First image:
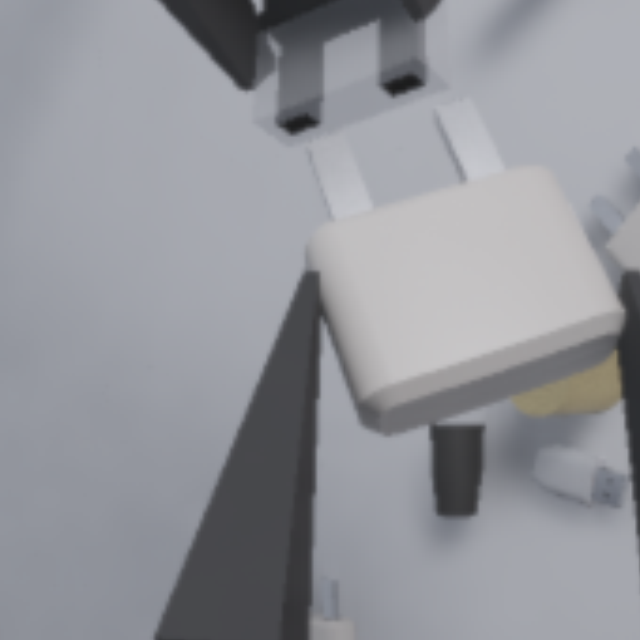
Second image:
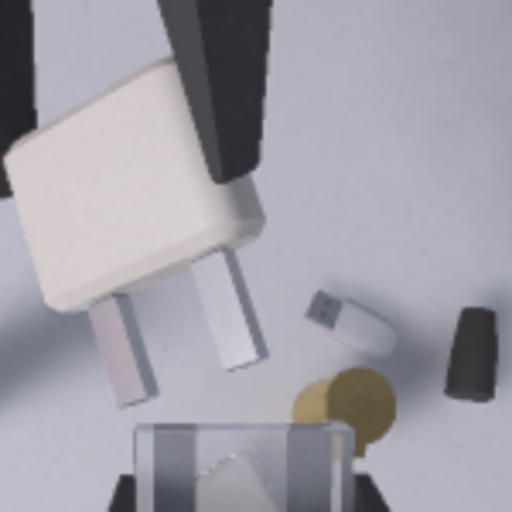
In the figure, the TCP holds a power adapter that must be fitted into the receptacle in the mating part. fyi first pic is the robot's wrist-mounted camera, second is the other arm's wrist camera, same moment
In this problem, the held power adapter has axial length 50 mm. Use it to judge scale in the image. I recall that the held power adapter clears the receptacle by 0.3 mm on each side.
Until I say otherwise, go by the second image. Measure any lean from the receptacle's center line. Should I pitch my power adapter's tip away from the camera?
Yes.
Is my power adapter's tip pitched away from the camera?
No.
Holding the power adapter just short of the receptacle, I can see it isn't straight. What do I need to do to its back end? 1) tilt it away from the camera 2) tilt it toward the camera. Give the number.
2
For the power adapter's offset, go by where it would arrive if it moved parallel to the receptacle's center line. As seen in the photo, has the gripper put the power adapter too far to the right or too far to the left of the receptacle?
It has put it too far to the left.
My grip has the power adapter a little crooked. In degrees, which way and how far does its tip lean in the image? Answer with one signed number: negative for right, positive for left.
-18°
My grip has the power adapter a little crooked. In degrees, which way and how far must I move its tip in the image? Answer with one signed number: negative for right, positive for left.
18°
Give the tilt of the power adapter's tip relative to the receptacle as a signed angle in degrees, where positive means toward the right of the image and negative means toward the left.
+18°
